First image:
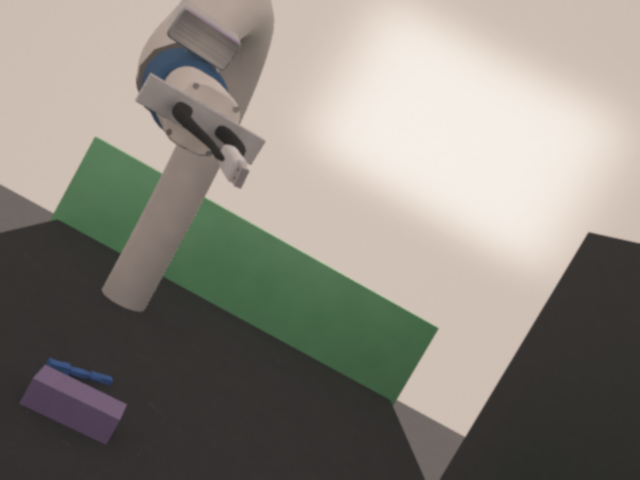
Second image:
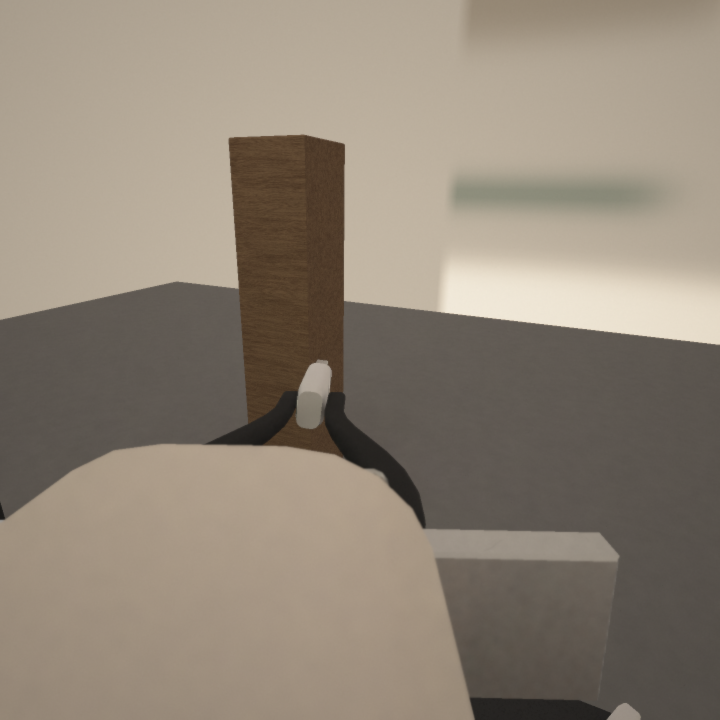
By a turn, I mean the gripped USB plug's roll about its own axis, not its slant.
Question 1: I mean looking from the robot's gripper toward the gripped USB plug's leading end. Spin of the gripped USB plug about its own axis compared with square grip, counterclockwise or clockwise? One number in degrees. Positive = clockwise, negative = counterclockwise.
6.8
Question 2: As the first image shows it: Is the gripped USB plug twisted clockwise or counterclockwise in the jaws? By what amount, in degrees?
counterclockwise, 6.8°
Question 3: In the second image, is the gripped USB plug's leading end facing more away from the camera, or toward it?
away
